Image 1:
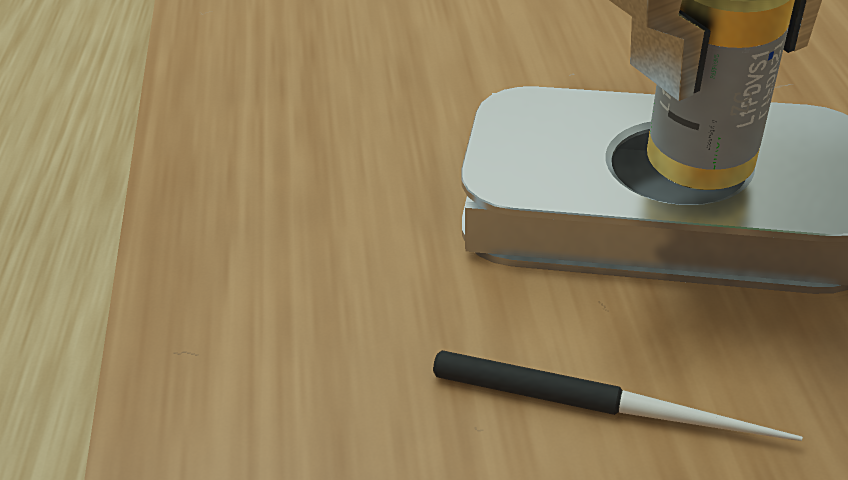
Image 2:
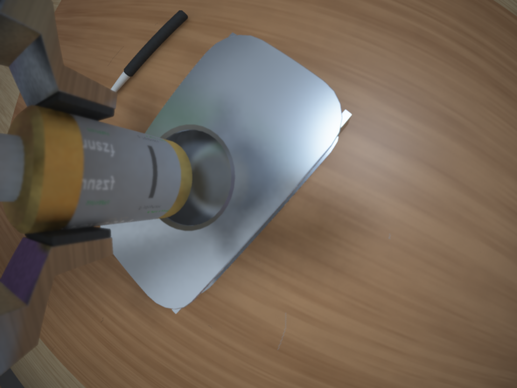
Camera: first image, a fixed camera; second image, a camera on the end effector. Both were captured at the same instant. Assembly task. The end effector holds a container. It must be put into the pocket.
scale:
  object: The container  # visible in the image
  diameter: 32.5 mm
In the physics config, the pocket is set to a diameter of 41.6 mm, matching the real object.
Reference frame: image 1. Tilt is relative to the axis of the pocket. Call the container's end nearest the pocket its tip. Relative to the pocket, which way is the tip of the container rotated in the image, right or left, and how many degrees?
Left, 2 degrees

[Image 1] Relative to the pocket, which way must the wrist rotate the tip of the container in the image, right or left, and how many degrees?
Right, 2 degrees

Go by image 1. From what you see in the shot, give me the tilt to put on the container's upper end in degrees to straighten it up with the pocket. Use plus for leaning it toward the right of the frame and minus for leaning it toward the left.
-2°

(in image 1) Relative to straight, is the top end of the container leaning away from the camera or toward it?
It leans 4 degrees toward the camera.

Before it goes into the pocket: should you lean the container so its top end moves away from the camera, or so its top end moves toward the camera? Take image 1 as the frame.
away

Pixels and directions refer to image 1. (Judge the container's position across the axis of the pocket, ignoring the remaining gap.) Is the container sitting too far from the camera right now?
No

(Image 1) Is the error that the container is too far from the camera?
No

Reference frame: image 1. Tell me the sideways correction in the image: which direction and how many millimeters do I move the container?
Left, 6 mm
